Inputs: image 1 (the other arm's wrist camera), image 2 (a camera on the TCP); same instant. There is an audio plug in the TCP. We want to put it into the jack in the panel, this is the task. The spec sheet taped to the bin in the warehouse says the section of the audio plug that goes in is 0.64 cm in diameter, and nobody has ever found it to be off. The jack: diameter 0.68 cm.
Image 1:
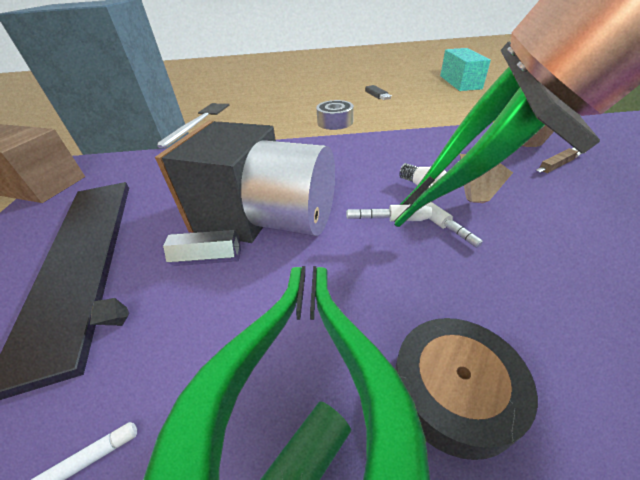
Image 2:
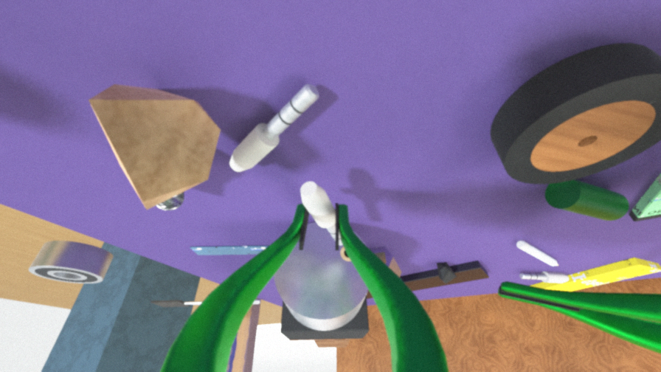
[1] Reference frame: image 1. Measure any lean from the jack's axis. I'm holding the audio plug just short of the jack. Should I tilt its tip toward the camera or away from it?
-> Away from the camera.
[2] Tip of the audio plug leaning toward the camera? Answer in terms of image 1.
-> Yes
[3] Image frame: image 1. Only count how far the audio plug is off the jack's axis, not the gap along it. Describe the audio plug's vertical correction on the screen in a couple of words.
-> Move it down
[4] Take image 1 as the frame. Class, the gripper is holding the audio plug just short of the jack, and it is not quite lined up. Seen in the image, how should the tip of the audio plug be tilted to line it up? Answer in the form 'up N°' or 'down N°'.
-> up 10°
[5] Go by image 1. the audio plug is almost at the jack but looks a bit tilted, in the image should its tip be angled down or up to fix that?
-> its tip should be angled up.
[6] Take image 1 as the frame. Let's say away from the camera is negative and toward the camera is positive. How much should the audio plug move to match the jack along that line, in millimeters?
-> +4 mm
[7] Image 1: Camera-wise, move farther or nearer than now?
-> Nearer
